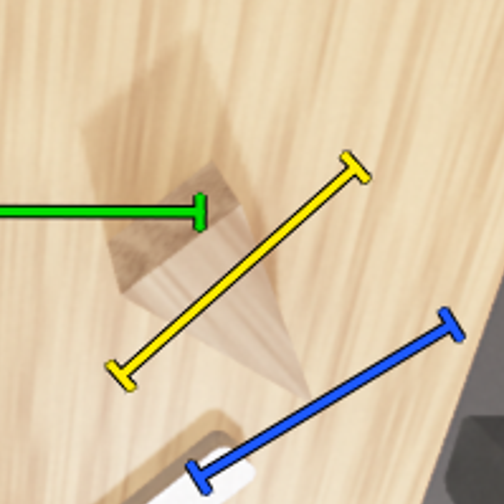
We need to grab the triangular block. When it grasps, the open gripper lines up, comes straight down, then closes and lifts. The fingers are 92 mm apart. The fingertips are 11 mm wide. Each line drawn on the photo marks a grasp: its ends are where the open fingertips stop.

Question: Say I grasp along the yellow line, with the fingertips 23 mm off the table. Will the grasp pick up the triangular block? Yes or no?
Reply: Yes
